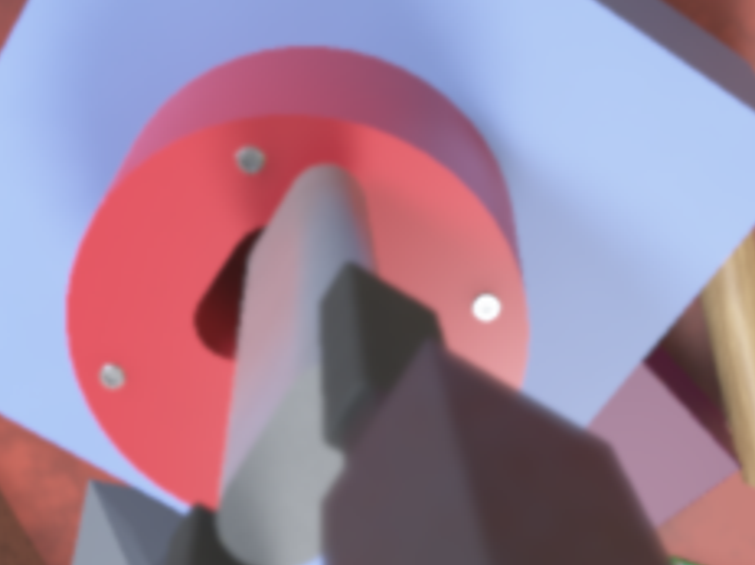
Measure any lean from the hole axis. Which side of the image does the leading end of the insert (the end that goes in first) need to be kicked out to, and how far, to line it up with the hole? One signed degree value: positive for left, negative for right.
-3°

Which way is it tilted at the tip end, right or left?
left

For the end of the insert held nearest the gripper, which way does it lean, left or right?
right

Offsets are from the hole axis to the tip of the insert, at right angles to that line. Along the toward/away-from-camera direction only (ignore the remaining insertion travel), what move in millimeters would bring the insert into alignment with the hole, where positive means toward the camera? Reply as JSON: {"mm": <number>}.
{"mm": -18}

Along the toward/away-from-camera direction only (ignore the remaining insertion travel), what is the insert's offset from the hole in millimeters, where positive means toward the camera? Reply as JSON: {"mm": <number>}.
{"mm": 18}

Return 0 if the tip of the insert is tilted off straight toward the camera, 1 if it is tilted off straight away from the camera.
1

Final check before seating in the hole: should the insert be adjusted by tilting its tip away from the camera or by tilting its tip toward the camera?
It should be adjusted by tilting its tip 8° toward the camera.

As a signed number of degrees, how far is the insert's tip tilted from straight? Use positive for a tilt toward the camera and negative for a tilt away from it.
-8°

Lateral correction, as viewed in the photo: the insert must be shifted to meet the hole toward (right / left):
Left

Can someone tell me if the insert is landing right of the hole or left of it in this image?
It's landing right of it.
